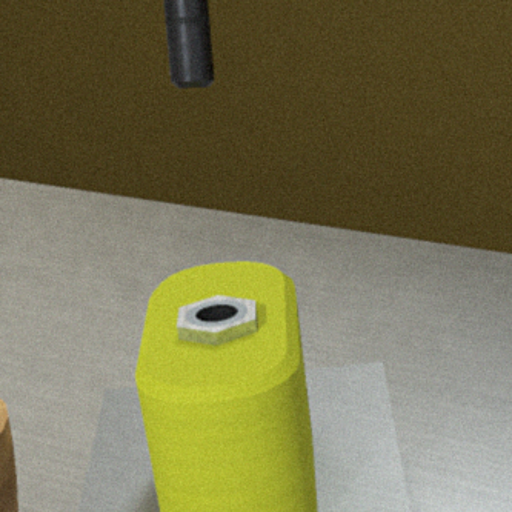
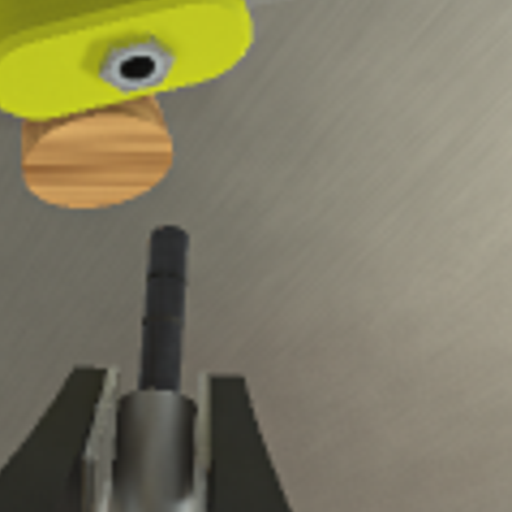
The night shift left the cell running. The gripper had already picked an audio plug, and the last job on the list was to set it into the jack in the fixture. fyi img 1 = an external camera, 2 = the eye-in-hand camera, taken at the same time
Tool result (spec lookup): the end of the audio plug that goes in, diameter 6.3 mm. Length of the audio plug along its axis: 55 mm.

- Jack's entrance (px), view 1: [216, 313]
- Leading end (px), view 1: [193, 87]
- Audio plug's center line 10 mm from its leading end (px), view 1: [187, 17]
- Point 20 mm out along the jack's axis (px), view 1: [199, 195]
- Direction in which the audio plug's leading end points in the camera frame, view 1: [0.03, 0.97, 0.25]
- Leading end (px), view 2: [169, 232]
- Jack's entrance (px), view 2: [137, 68]
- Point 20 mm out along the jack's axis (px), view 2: [156, 154]
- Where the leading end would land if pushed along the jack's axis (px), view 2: [133, 63]
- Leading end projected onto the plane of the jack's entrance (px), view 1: [225, 311]
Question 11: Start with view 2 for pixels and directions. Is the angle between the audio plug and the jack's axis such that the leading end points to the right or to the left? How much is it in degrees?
Right, 14°
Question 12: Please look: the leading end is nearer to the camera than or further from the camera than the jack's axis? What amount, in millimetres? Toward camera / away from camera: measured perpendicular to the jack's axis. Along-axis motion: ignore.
Nearer, 1.4 mm
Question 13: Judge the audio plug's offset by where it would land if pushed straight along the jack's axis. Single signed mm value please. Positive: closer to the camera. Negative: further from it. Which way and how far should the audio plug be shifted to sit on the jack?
-1.4
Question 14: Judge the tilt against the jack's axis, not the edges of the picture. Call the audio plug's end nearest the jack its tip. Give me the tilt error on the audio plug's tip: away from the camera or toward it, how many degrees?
Away from the camera, 2°
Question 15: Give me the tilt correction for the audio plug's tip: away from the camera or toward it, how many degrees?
Toward the camera, 2°
